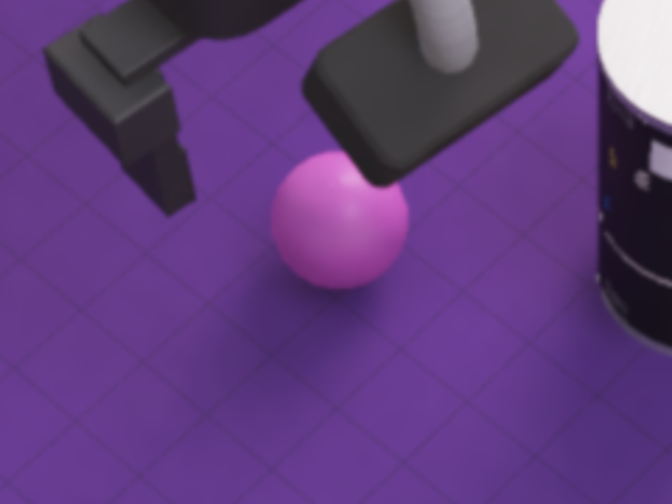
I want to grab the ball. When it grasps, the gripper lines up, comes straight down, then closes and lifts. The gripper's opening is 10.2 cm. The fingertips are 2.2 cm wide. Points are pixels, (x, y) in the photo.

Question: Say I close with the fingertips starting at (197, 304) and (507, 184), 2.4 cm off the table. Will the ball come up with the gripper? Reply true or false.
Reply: true
